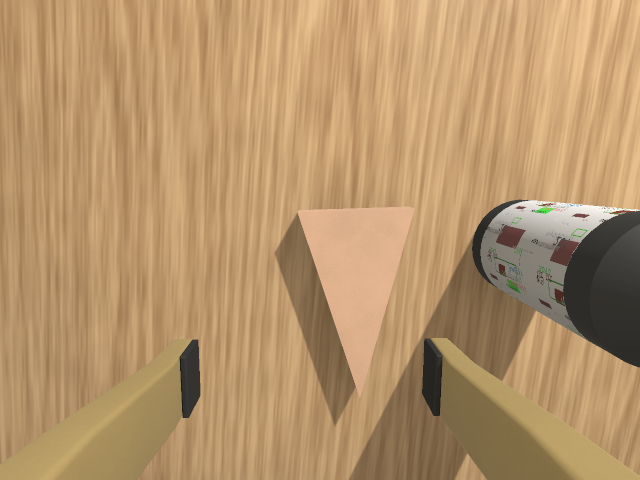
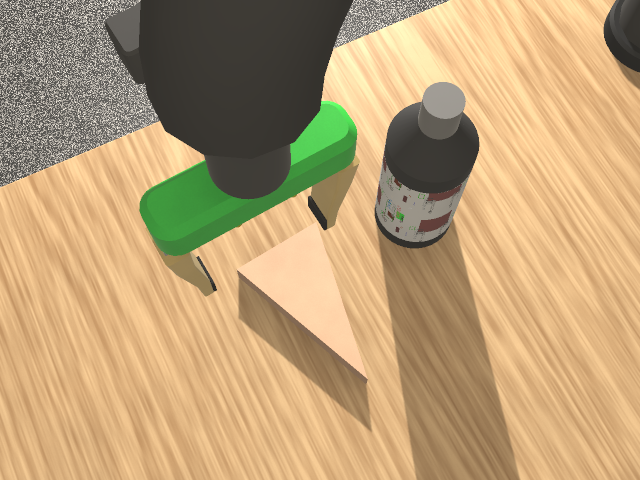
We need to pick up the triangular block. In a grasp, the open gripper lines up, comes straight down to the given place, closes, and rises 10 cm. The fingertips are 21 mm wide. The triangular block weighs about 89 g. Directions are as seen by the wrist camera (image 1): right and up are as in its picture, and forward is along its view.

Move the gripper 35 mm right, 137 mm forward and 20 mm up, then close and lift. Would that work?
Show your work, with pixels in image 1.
Open fingertips: [310, 274] and [424, 274]
Their height above the table: 14 mm
Way in: clear.
The fingers overlap it by 6 mm from their tips.
Width at the pads: 56 mm
Once gripped, the pads press on it about 15° from head-on.
Weight: about 89 g
Center of mass: [356, 272], 1 mm horizontally from the middle of where it's gripped
The pads can hold that.
Answer: Yes

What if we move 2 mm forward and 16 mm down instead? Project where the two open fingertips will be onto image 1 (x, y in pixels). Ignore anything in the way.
[201, 412] and [421, 410]

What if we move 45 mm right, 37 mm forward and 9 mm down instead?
[326, 360] and [503, 359]

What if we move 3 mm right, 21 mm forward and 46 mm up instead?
[223, 235] and [418, 235]
